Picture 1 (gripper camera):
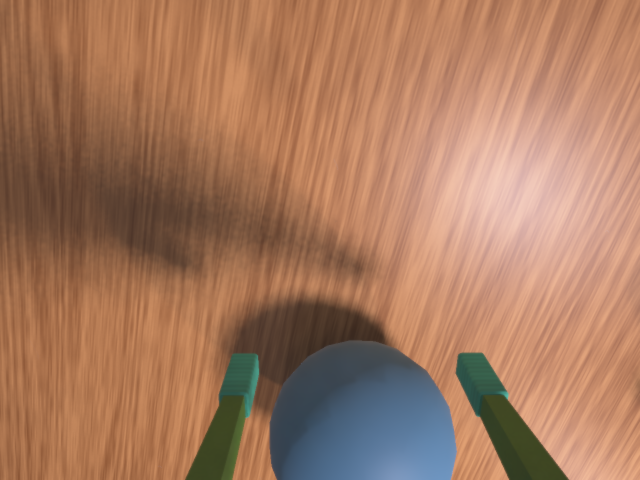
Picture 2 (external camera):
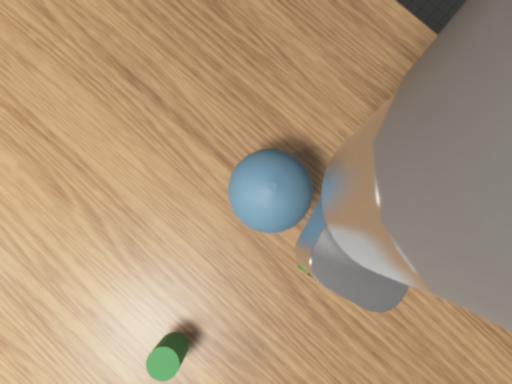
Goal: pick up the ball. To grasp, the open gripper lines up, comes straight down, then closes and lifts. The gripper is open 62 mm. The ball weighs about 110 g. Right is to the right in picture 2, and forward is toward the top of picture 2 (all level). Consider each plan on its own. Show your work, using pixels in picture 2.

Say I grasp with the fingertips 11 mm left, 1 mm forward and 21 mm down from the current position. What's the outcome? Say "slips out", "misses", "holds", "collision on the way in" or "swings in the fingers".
Open fingertips: (288, 244) and (323, 179)
Their height above the table: 30 mm
Way in: clear.
The fingers overlap it by 20 mm from their tips.
They meet a corner or a slope.
That's too steep for friction to hold.
Answer: slips out

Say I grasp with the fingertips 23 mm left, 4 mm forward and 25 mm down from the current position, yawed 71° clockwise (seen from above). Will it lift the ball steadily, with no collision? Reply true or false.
Open fingertips: (254, 202) and (326, 214)
Their height above the table: 26 mm
Way in: a finger hits the ball at (254, 194).
Answer: false
